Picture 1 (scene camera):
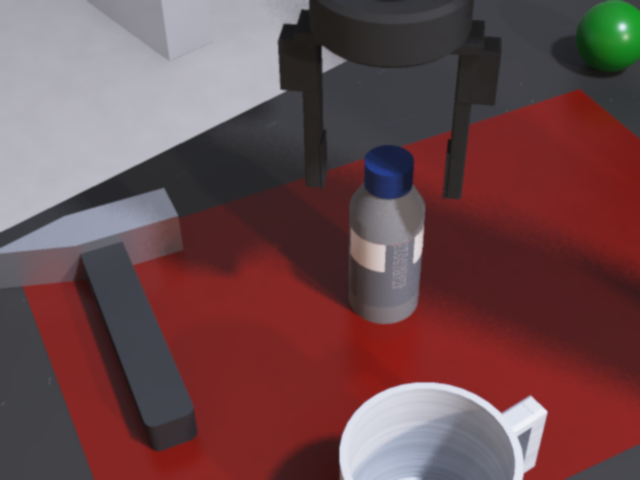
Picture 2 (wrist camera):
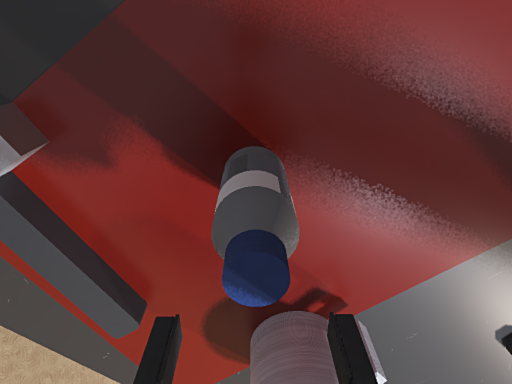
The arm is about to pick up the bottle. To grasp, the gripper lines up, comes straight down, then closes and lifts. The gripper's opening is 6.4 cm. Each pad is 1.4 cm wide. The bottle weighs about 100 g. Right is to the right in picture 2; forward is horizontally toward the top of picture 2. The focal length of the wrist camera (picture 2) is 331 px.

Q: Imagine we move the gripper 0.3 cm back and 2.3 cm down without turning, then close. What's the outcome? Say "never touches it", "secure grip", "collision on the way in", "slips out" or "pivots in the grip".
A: never touches it

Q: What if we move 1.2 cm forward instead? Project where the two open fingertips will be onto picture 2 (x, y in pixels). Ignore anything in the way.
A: (178, 305) and (330, 303)

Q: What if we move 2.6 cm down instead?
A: (190, 285) and (317, 284)

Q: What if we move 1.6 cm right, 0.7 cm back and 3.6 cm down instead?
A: (224, 282) and (341, 280)

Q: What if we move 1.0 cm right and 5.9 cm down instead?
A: (217, 247) and (324, 246)
